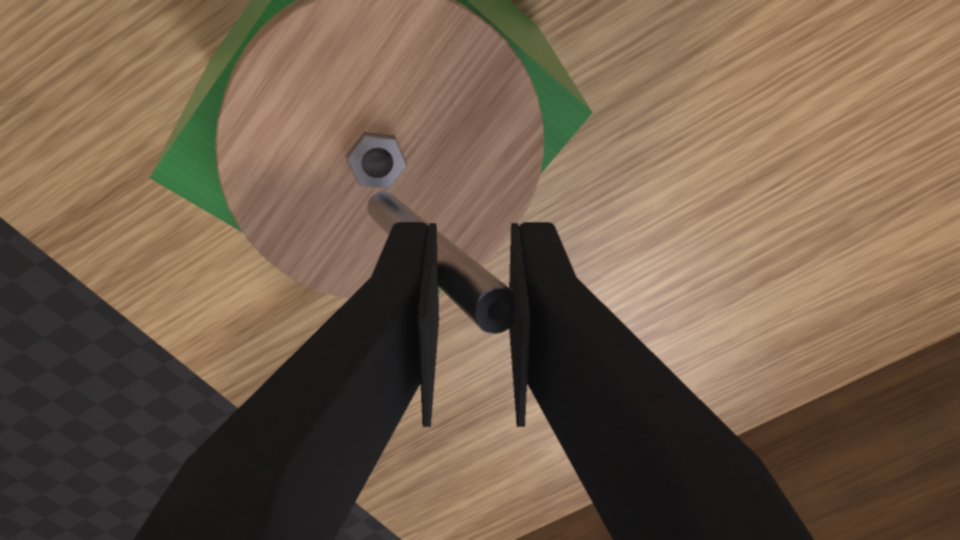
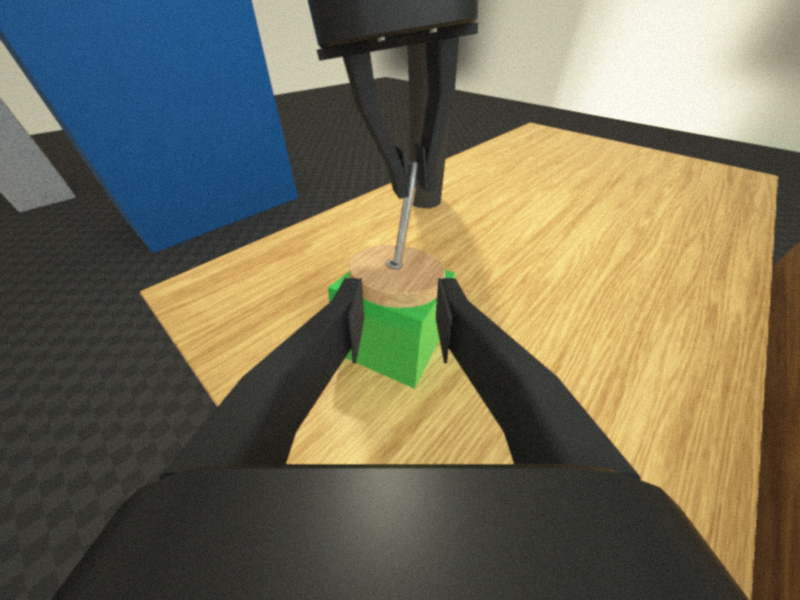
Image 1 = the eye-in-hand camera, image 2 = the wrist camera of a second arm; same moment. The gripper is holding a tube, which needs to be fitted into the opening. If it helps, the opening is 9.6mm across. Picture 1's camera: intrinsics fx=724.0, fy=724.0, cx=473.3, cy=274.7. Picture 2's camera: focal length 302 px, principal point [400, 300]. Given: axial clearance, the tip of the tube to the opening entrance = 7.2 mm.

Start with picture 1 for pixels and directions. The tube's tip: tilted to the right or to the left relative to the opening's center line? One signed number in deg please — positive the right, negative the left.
-9
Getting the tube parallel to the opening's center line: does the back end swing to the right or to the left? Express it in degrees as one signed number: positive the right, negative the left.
-9
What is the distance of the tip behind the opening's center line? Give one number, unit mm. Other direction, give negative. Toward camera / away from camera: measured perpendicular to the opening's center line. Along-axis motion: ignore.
10.9
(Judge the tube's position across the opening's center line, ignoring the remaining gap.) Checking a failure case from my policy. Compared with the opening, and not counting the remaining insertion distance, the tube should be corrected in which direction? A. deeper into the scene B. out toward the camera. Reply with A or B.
B
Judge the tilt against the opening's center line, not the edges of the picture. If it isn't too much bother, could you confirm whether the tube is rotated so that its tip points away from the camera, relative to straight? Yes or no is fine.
Yes
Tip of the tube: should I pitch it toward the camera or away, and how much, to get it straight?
Toward, 8°
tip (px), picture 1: [382, 206]
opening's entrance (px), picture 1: [377, 163]
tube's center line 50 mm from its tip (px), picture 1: [432, 251]
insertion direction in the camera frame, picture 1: [-0.22, -0.46, 0.86]
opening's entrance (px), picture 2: [394, 263]
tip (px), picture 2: [397, 262]
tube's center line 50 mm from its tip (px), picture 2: [406, 210]
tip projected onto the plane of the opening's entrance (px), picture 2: [397, 268]
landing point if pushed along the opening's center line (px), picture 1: [379, 197]
